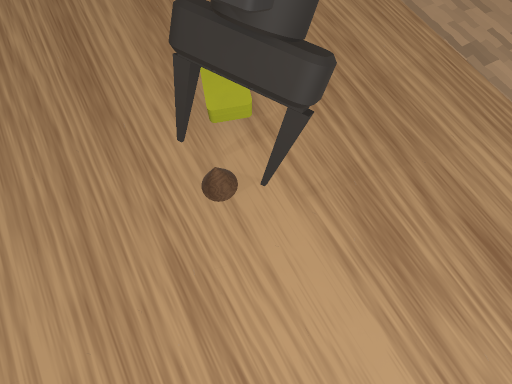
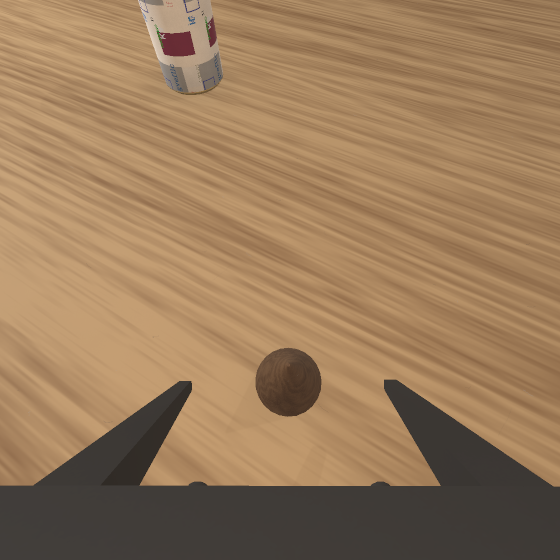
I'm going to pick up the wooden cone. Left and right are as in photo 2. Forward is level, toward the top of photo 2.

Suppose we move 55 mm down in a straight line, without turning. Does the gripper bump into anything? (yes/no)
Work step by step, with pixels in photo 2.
Path of the gripper's tip: [287, 384] to [287, 399]
Height above the table: 40 mm to -15 mm
After 40 mm, a finger hits the table at [372, 398].
Answer: yes
